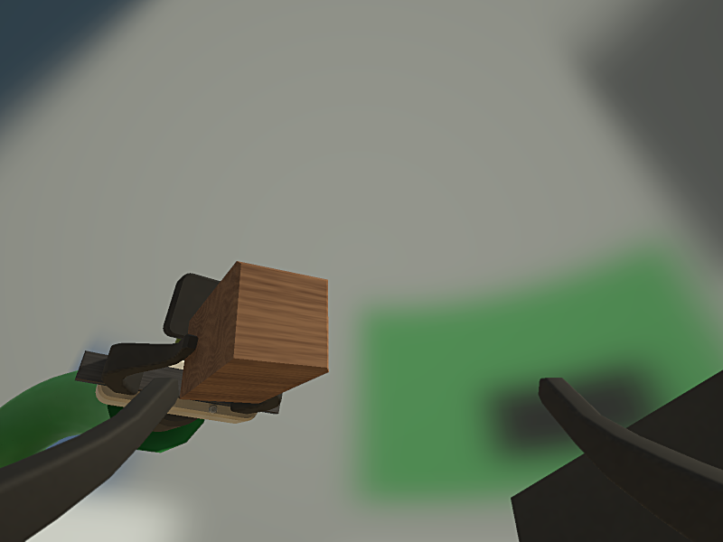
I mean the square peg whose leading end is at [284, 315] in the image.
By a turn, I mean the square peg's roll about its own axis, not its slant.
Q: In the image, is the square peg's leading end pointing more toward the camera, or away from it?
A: toward

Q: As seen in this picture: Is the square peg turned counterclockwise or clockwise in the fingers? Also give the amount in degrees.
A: counterclockwise, 7 deg

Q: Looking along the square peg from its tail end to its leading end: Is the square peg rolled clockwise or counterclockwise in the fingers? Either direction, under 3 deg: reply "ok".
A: clockwise
